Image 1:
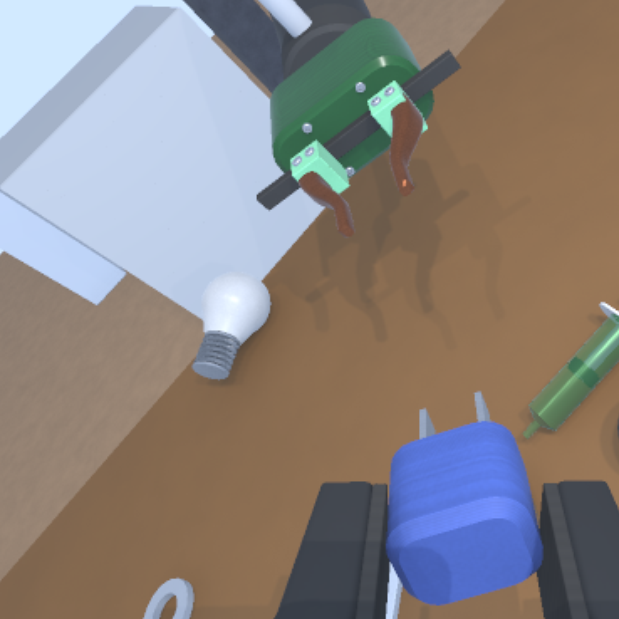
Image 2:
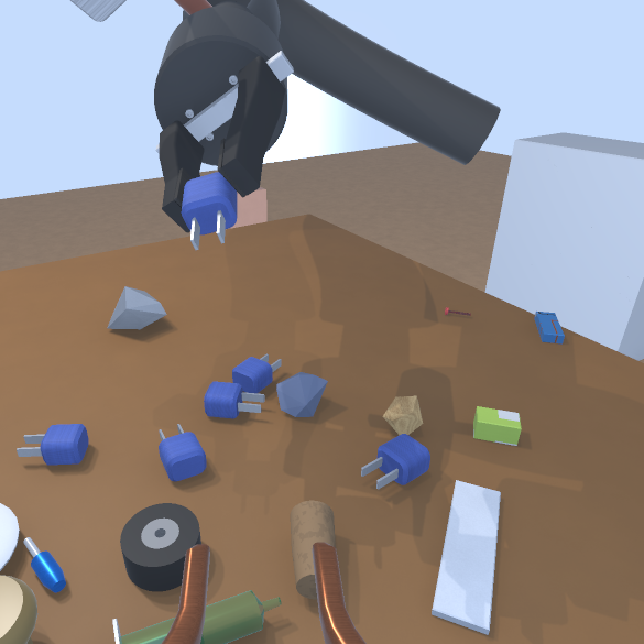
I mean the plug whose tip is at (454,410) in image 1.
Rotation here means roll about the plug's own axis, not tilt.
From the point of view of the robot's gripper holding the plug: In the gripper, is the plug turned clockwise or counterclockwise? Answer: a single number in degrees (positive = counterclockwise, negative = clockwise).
19
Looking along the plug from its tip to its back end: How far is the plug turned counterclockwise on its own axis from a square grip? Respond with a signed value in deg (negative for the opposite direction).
-19
